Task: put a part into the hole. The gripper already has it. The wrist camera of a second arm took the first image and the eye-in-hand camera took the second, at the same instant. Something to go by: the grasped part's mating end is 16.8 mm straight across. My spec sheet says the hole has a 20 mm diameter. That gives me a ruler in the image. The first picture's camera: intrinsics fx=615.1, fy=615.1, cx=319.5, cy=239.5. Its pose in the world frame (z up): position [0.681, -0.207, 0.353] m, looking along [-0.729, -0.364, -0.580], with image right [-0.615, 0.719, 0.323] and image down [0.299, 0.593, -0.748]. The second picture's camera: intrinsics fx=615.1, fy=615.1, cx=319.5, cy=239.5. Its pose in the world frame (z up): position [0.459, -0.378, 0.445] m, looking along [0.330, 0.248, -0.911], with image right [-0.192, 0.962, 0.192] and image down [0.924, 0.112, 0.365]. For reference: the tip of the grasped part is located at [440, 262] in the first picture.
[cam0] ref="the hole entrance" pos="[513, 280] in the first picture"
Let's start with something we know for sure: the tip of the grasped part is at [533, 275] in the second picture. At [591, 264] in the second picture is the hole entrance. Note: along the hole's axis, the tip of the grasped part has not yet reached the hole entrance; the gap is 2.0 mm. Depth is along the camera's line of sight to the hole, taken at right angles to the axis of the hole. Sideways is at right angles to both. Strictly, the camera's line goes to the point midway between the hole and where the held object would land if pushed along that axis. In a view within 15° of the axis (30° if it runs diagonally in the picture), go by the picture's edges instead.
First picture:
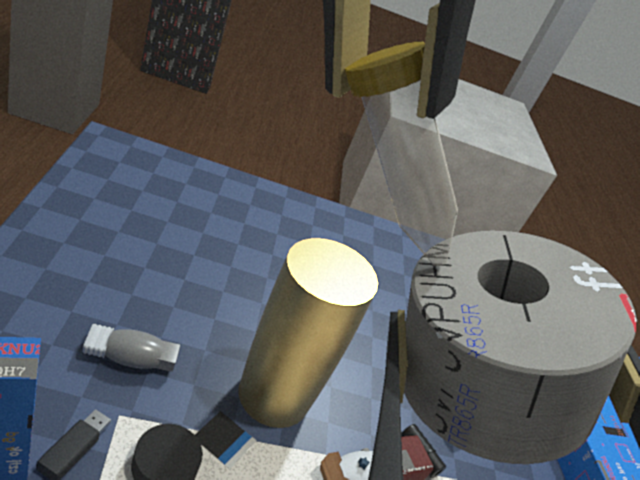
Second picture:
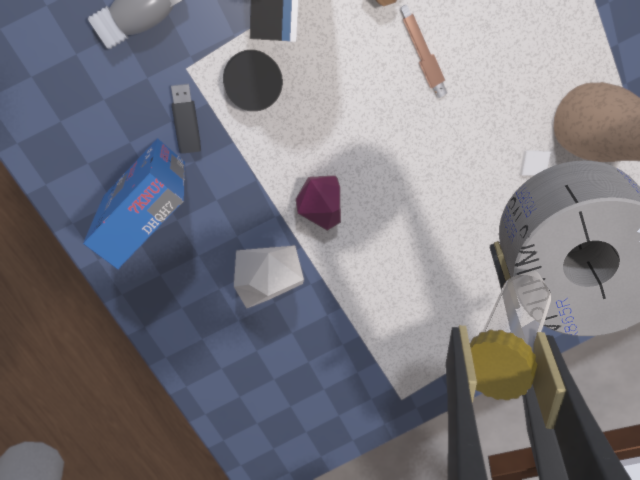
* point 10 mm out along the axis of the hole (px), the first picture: [520, 252]
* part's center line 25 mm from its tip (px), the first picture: [419, 184]
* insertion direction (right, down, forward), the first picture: [-0.02, 0.81, 0.58]
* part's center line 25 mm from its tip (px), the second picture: [520, 310]
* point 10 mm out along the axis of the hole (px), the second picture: [599, 278]
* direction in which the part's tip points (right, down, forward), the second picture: [0.46, -0.42, 0.78]
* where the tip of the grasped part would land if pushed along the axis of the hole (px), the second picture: [532, 272]
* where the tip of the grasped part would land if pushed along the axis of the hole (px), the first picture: [439, 267]

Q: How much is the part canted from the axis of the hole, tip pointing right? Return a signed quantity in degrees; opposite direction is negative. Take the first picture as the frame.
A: 21

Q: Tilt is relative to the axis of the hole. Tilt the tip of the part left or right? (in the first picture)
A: Left

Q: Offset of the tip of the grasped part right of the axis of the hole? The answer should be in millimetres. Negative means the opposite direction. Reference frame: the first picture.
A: -20.8

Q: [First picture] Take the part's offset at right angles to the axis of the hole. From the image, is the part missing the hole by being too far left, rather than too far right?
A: Yes

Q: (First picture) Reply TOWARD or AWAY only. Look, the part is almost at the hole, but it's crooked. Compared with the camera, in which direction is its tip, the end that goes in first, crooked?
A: TOWARD
